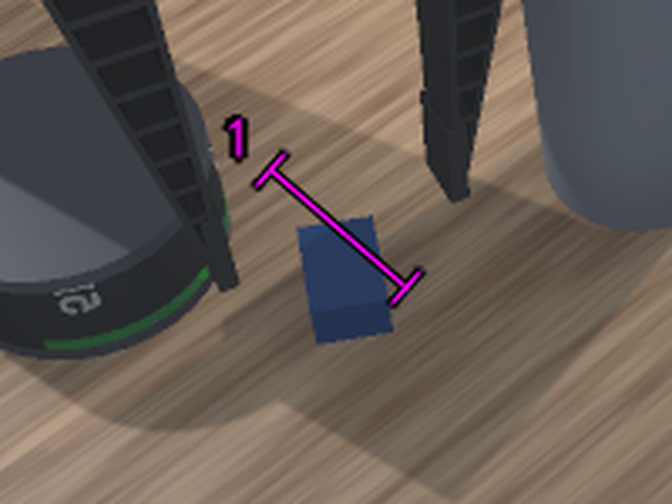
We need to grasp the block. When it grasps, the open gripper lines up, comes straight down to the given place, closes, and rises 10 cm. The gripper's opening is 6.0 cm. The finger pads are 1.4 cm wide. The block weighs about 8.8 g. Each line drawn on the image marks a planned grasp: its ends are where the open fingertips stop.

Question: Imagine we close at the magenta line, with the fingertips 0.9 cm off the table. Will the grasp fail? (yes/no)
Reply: yes
